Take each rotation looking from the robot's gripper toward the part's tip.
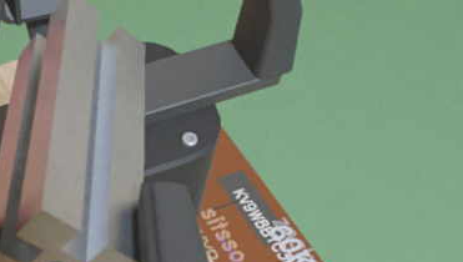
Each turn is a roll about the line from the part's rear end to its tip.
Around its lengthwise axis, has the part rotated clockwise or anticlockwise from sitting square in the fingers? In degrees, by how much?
clockwise, 32°
